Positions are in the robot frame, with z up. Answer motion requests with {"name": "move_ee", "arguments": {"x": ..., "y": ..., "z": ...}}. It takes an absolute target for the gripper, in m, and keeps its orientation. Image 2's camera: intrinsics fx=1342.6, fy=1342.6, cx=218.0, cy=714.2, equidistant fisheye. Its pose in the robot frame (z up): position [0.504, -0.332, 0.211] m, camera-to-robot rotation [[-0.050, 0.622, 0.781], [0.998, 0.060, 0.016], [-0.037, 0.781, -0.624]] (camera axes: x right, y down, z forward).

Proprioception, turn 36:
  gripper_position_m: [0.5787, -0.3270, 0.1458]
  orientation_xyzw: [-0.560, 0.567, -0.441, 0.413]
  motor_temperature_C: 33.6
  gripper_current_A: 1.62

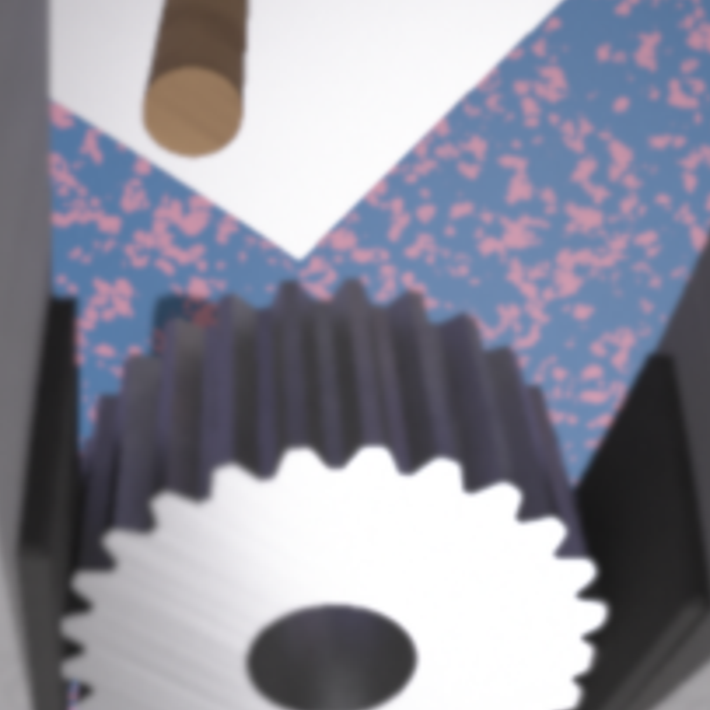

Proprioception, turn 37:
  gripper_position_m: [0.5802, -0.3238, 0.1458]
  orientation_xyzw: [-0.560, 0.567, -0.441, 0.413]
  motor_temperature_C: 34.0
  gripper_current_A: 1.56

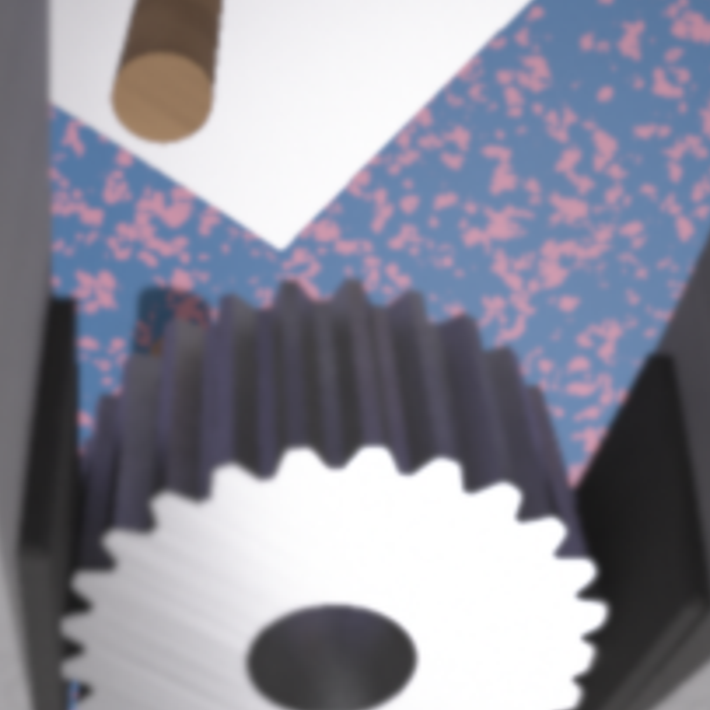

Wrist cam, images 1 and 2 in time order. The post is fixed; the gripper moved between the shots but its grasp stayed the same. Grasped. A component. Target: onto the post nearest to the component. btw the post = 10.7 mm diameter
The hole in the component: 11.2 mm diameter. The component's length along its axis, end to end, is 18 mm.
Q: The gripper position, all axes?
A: [0.5802, -0.3238, 0.1458]

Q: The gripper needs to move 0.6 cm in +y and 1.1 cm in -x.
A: {"name": "move_ee", "arguments": {"x": 0.5692, "y": -0.3178, "z": 0.1458}}
